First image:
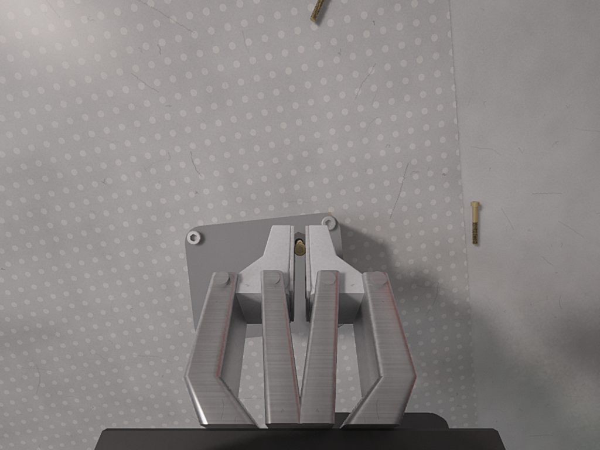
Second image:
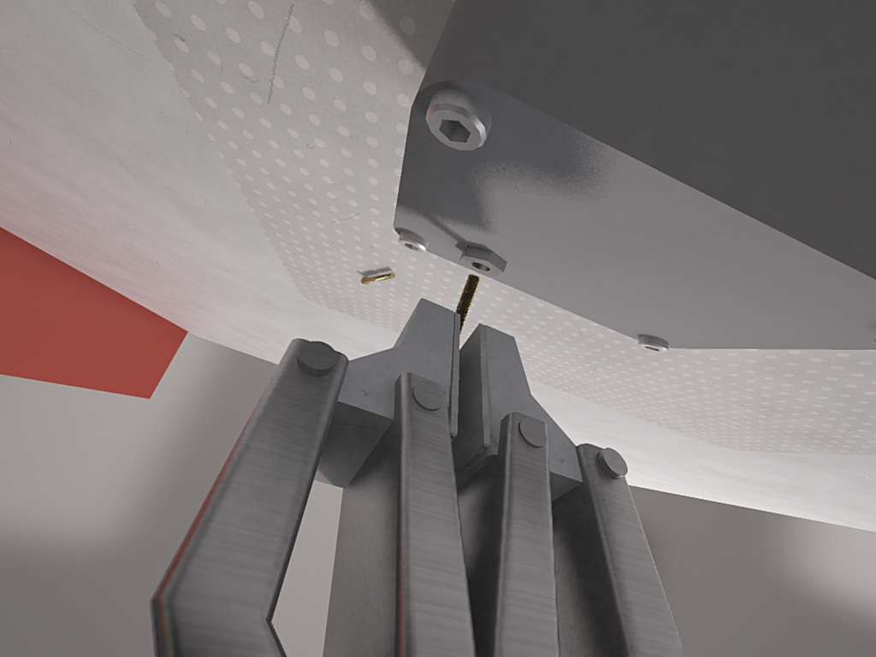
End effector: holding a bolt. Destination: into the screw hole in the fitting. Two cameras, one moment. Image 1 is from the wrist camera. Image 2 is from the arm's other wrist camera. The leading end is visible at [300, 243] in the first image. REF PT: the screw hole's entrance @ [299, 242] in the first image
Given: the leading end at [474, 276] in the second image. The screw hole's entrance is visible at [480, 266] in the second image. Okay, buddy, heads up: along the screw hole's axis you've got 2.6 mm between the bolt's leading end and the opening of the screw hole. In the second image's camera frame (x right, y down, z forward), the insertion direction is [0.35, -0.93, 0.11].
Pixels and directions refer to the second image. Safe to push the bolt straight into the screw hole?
Yes. It's lined up and straight, so push it straight in.
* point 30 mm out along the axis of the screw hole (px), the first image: [298, 249]
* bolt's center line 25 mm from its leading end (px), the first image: [300, 249]
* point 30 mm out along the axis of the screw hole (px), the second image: [431, 399]
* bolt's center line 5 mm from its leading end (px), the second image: [466, 298]
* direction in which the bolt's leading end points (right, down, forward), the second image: [0.35, -0.93, 0.10]
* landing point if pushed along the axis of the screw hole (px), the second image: [479, 265]
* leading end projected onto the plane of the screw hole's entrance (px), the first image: [300, 242]
